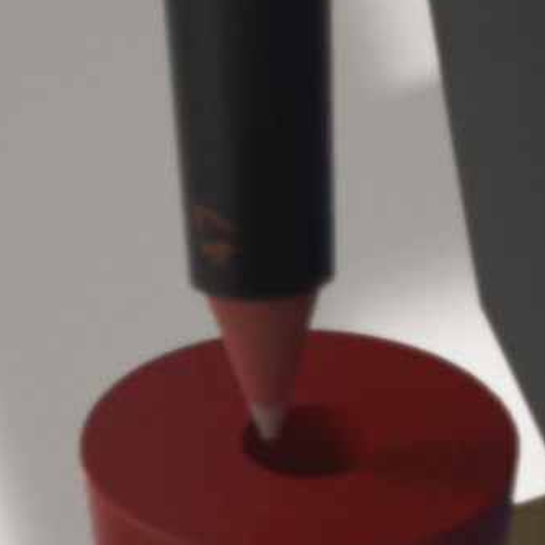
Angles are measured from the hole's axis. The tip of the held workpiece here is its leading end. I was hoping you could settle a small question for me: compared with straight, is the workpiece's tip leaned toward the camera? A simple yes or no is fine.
Yes
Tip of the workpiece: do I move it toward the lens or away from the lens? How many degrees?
Away from the lens, 3.6°
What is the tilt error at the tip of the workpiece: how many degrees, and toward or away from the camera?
3.6° toward the camera
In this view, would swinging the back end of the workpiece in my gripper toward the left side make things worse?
Yes
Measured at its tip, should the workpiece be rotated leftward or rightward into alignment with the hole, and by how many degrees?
Leftward, 1.8°
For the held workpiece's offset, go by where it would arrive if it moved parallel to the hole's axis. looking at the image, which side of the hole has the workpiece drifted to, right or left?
left
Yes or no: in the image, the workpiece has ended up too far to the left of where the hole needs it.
Yes
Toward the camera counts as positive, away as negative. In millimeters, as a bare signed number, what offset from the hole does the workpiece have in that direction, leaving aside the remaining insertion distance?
2
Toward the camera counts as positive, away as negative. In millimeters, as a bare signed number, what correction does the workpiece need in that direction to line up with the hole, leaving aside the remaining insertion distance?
-2
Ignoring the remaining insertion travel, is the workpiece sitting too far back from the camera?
No.
